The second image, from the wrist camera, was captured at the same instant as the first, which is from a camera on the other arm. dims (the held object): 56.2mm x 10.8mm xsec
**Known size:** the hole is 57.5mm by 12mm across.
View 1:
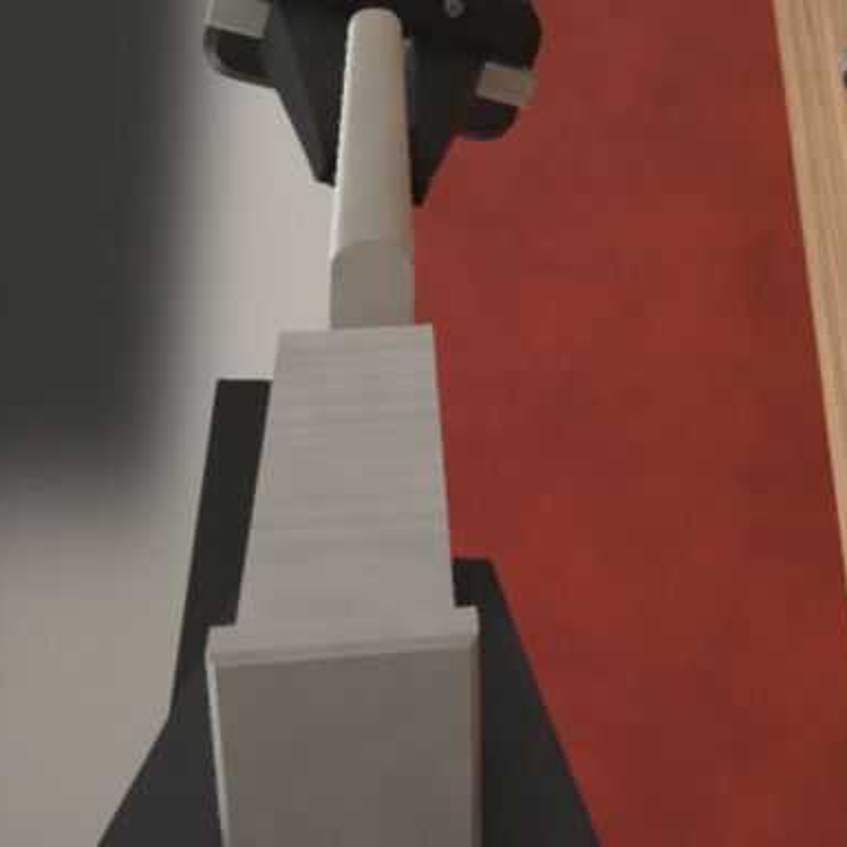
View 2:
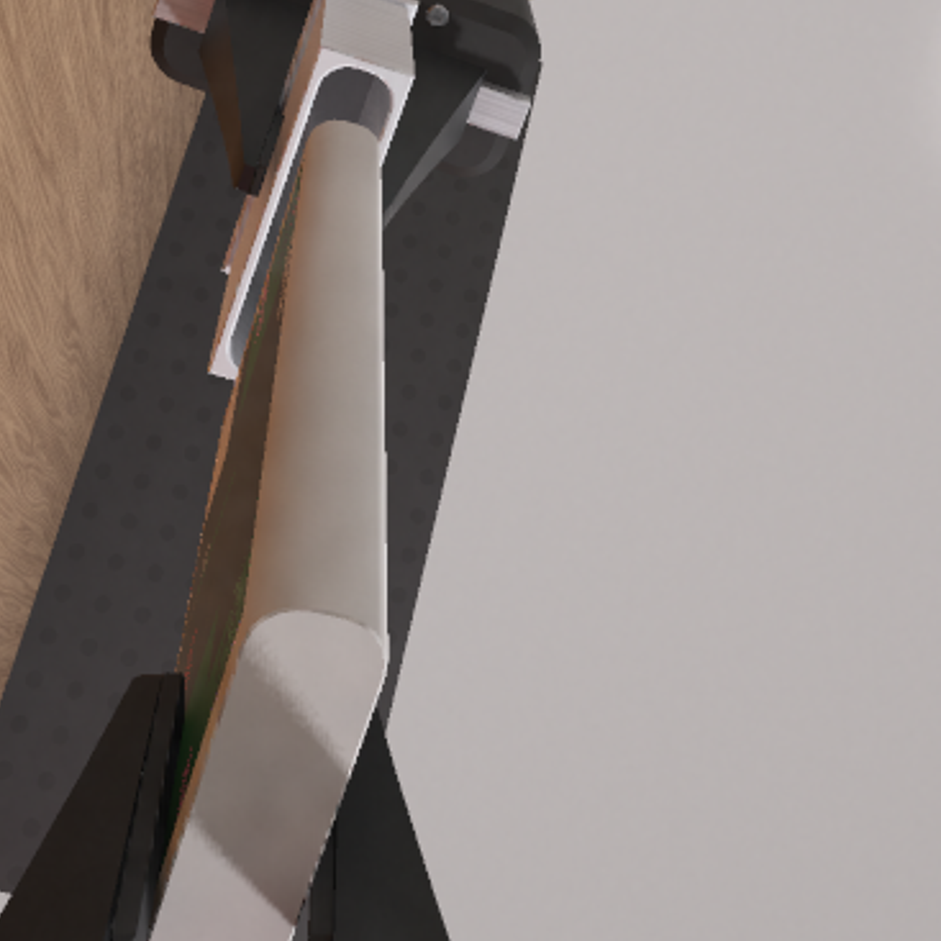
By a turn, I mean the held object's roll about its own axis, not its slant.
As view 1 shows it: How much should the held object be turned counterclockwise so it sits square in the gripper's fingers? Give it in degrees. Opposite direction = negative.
-15

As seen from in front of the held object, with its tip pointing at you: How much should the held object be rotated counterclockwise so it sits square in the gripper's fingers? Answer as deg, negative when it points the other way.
-15

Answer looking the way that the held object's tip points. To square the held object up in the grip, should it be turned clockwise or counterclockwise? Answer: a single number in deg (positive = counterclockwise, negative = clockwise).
+15

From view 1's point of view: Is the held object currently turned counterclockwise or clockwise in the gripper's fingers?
Counterclockwise
